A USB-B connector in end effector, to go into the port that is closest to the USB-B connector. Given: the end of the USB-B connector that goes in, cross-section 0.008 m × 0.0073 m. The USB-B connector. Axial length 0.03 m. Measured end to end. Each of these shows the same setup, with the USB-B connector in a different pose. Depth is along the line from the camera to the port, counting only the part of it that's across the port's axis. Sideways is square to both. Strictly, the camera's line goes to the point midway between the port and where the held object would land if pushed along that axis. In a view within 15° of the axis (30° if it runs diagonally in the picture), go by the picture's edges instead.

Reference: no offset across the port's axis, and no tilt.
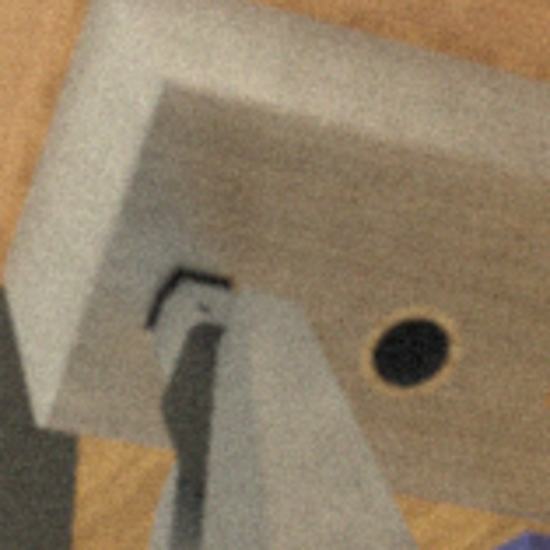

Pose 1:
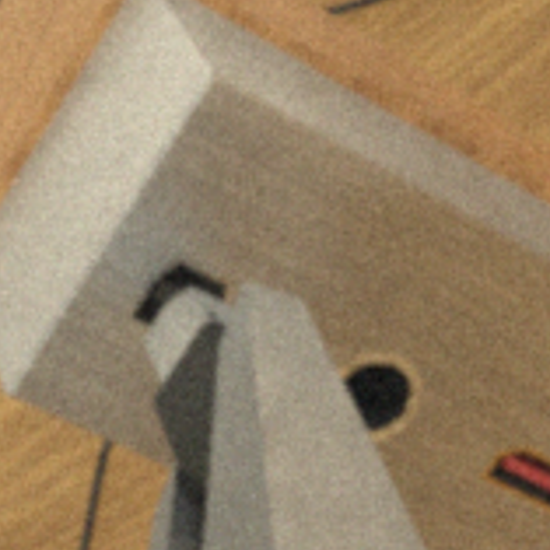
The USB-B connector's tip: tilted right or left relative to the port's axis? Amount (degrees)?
0°

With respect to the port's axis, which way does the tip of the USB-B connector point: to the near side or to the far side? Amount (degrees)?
0°

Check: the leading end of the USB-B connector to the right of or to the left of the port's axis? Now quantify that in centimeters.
0.0 cm

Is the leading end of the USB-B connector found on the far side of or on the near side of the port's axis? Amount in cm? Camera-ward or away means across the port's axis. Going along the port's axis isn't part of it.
0.0 cm

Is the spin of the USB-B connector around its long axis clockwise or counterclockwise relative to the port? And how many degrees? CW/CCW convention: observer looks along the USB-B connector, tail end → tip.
0°
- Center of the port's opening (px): (183, 303)
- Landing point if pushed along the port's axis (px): (183, 303)
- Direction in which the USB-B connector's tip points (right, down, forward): [-0.21, -0.44, 0.87]

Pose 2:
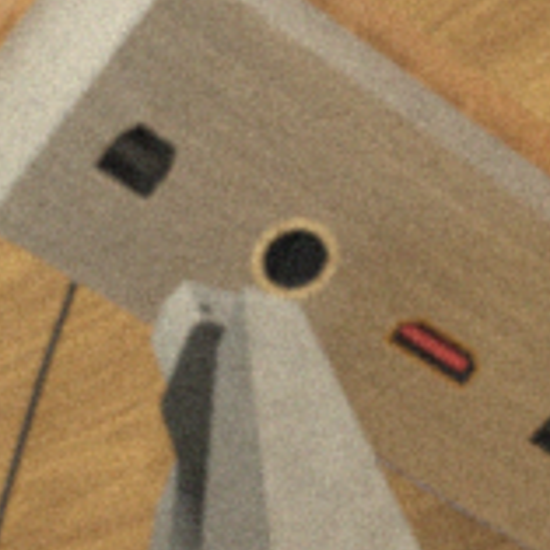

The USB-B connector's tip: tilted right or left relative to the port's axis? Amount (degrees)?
0°

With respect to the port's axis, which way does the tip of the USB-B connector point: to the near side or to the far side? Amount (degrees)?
0°

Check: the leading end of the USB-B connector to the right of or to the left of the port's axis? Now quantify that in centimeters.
Left, 0.1 cm

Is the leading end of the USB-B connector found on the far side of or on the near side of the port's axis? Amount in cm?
Near side, 0.1 cm

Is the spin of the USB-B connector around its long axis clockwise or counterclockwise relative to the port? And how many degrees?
Counterclockwise, 18°
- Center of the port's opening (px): (139, 159)
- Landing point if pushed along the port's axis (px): (131, 153)
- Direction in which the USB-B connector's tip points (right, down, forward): [-0.19, -0.48, 0.85]

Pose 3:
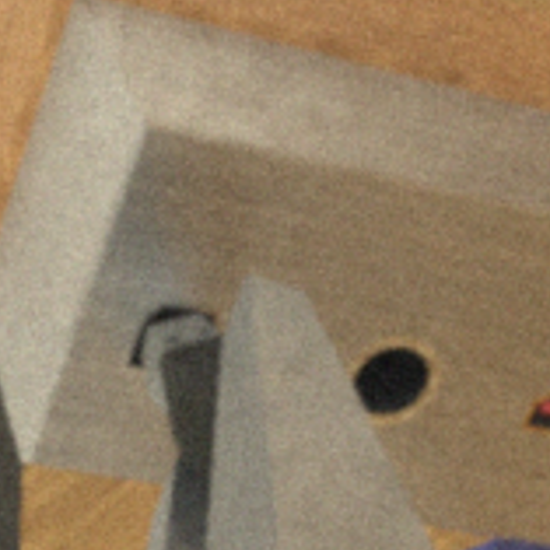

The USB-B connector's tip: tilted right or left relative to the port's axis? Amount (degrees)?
Left, 8°

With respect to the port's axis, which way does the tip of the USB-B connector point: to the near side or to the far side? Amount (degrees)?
Far side, 11°

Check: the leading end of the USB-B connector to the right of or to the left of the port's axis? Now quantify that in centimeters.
0.0 cm

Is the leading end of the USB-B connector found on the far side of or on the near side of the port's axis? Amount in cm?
0.0 cm

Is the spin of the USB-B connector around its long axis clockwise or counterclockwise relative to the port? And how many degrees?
Counterclockwise, 26°
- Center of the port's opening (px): (176, 341)
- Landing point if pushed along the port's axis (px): (174, 342)
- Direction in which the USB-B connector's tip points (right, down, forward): [-0.30, -0.28, 0.91]

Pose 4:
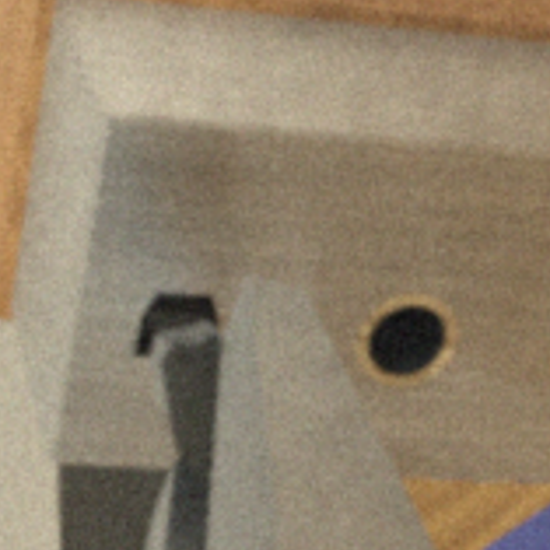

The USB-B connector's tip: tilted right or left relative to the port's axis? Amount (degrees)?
Left, 7°

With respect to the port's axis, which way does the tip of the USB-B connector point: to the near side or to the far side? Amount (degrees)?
Far side, 13°

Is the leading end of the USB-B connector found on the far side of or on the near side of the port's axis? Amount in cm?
Far side, 0.2 cm

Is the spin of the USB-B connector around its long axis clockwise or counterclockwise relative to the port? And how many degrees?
Counterclockwise, 16°
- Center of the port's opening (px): (179, 326)
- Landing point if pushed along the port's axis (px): (181, 343)
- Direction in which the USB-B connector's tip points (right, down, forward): [-0.24, -0.25, 0.94]
